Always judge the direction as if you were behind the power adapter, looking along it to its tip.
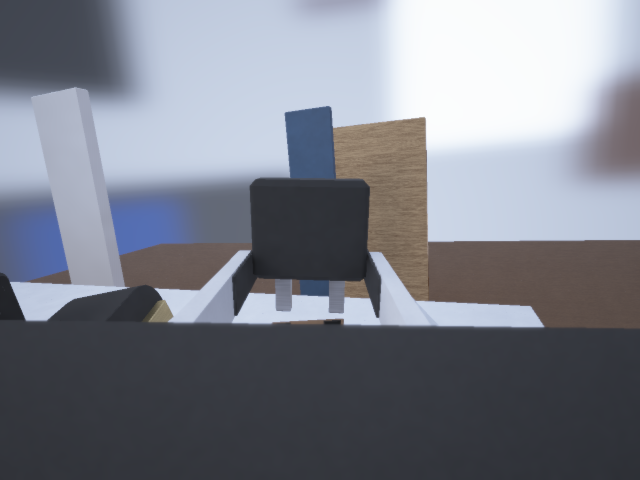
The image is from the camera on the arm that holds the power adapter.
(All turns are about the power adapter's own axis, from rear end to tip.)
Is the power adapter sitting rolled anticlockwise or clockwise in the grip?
clockwise

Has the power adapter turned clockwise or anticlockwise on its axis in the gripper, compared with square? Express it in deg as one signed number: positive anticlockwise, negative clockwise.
-3
